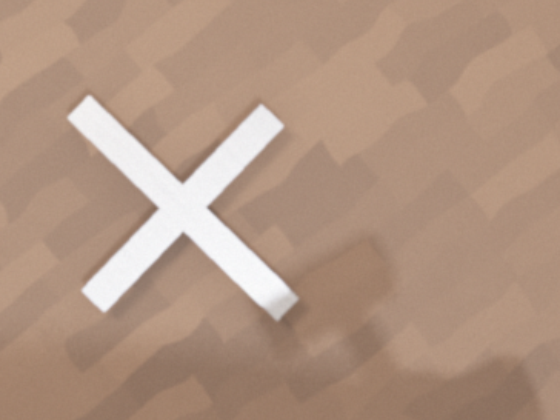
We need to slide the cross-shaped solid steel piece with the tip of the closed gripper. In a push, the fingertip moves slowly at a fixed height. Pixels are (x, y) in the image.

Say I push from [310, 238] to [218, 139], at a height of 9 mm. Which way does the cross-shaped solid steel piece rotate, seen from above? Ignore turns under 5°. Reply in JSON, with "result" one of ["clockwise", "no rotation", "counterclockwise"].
{"result": "counterclockwise"}
